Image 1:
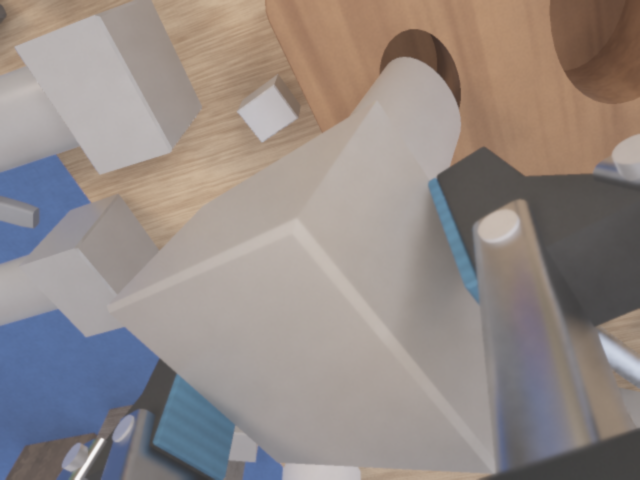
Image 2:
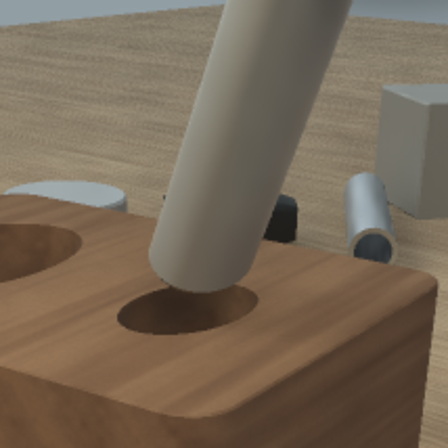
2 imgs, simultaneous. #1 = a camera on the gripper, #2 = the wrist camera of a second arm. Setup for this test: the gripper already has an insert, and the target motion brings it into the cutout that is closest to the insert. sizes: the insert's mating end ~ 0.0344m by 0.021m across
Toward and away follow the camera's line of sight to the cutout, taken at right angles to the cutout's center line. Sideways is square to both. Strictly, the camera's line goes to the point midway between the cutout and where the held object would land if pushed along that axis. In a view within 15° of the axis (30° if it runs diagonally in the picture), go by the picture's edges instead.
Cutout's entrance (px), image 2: (189, 307)
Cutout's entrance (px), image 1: (420, 88)
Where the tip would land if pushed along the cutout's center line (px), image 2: (199, 307)
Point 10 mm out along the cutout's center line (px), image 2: (190, 262)
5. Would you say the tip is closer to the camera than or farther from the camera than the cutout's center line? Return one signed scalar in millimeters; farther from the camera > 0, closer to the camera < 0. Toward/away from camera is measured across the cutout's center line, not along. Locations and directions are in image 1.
1.1
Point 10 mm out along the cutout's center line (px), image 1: (425, 98)
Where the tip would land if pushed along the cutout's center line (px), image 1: (416, 95)
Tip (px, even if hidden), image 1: (421, 105)
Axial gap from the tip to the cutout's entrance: 11.0 mm
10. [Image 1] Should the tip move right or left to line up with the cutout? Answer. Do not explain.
Right
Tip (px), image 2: (201, 257)
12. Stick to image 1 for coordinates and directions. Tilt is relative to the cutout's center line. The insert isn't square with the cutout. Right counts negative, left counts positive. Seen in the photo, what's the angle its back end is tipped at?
20°
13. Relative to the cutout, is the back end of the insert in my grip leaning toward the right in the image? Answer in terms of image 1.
No
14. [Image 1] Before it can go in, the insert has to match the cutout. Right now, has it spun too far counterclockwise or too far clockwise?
counterclockwise
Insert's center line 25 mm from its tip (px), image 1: (403, 142)
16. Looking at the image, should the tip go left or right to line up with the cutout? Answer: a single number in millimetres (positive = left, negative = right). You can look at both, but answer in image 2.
2.3
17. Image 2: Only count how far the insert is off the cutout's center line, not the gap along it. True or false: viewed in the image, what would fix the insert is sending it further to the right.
False
